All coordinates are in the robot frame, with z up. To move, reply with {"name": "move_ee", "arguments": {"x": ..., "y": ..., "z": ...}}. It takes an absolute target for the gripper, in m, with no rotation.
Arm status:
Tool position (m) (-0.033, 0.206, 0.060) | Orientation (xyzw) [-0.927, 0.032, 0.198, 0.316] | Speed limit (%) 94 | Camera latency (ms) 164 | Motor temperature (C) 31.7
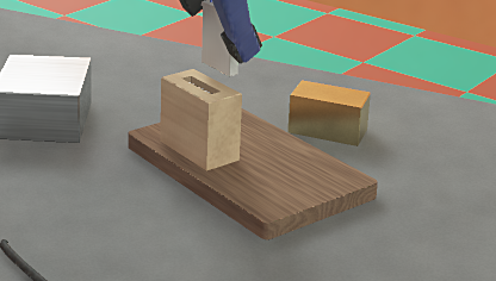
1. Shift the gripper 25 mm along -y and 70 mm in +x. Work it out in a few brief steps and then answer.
Now at (-0.033, 0.206, 0.060)
Move by (0.070, -0.025, 0.000)
x: -0.033 + 0.070 = 0.037
y: 0.206 - 0.025 = 0.181
z: 0.060 + 0.000 = 0.060
Answer: {"name": "move_ee", "arguments": {"x": 0.037, "y": 0.181, "z": 0.060}}
